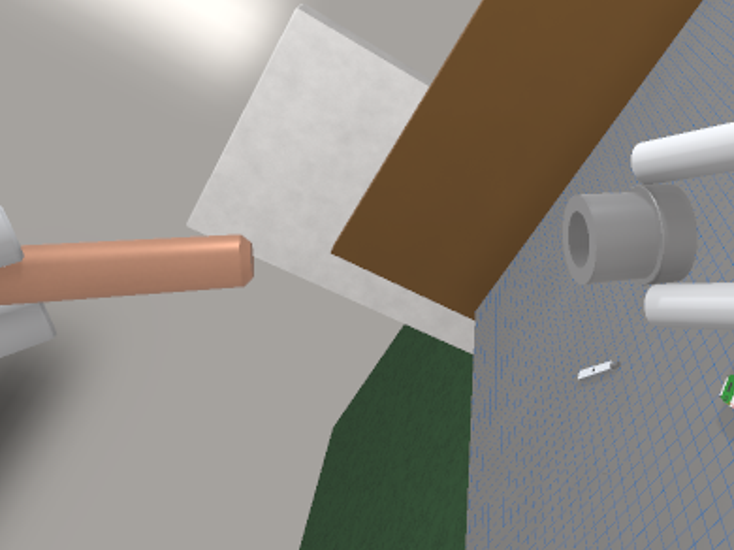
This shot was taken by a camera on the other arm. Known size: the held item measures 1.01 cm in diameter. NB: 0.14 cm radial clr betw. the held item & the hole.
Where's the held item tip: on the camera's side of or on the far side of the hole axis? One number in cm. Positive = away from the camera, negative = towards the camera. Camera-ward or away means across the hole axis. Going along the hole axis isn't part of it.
+0.37
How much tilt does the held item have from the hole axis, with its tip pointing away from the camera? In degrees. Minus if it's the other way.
-1
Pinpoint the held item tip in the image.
(252, 260)
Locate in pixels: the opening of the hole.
(578, 239)
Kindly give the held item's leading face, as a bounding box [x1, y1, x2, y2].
[250, 242, 254, 277]
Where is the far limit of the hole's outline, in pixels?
(568, 240)
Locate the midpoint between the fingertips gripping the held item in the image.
(30, 274)
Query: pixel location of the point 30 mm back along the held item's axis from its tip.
(63, 272)
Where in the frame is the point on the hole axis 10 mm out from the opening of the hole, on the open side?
(535, 242)
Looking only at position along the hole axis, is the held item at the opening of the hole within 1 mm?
No
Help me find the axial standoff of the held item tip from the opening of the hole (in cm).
6.60 cm
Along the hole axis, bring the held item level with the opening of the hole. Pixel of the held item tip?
(572, 237)
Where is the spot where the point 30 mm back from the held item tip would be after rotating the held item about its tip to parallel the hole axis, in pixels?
(62, 273)
